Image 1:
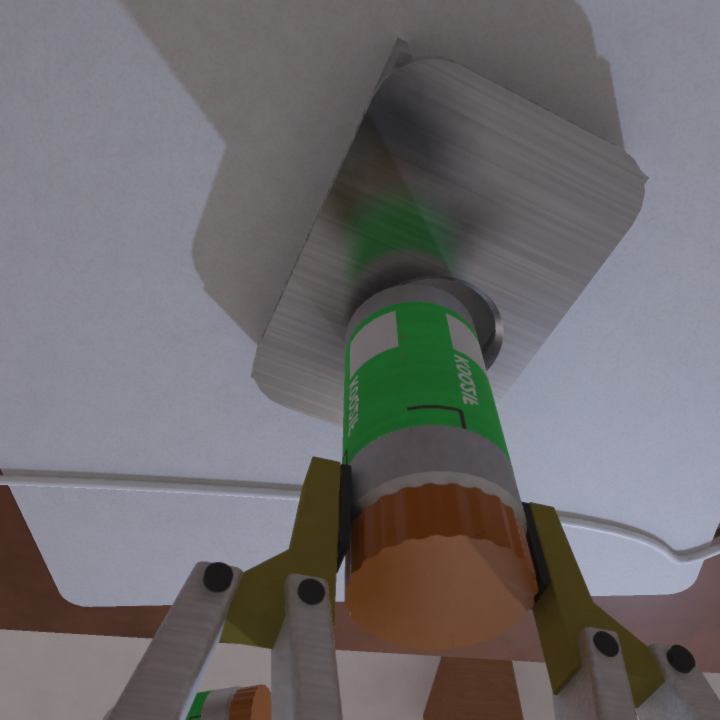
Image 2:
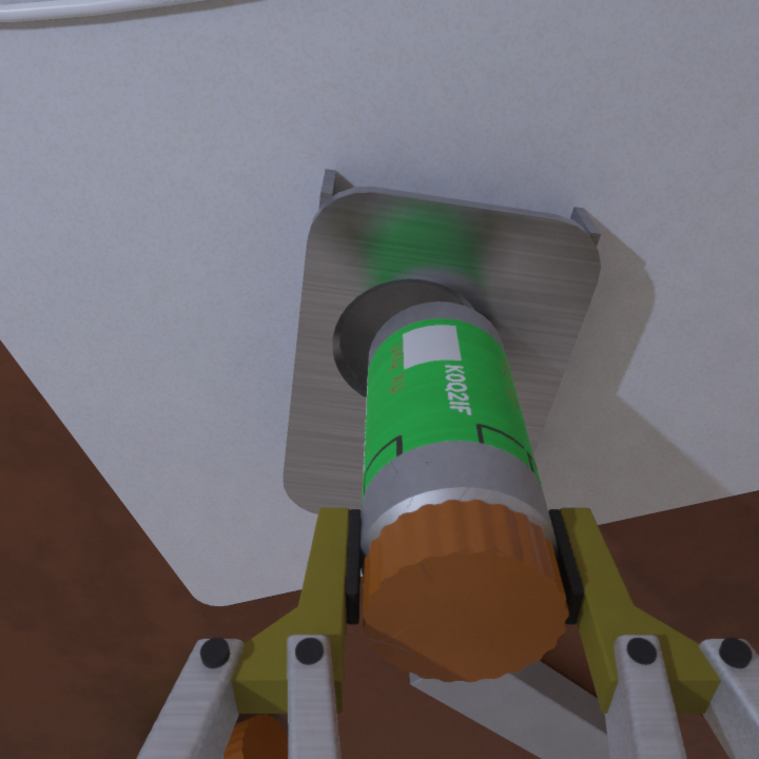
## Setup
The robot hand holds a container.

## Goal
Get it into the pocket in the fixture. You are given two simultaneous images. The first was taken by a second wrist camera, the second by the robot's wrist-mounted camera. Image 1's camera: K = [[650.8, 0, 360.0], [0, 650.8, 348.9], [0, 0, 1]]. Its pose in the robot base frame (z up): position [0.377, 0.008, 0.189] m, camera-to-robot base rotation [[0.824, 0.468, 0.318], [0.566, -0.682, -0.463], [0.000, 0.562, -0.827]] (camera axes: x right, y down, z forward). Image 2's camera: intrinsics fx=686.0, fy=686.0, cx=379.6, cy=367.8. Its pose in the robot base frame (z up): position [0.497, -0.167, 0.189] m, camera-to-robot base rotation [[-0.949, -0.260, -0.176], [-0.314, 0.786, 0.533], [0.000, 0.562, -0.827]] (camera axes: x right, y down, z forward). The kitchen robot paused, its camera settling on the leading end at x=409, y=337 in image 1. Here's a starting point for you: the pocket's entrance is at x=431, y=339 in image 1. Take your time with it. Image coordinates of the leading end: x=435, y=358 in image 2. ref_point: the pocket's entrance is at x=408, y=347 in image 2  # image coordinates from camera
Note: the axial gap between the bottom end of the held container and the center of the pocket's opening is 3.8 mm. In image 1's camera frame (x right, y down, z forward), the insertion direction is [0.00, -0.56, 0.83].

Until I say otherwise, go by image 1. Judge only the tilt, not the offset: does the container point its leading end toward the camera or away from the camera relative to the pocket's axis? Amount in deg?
1° toward
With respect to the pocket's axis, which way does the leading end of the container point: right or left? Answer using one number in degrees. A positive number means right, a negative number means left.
0
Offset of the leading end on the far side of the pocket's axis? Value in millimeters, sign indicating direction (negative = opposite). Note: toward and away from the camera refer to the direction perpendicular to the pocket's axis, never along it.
-4.4
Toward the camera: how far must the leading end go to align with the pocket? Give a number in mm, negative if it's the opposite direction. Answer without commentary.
-4.4
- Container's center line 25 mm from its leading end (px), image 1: x=415, y=389
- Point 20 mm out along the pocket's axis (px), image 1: x=437, y=378
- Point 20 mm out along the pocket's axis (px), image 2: x=411, y=388
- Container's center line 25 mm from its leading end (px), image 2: x=441, y=411
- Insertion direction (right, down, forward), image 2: [0.00, -0.56, 0.83]
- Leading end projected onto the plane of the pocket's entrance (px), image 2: x=435, y=351
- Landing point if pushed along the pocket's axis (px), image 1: x=408, y=330
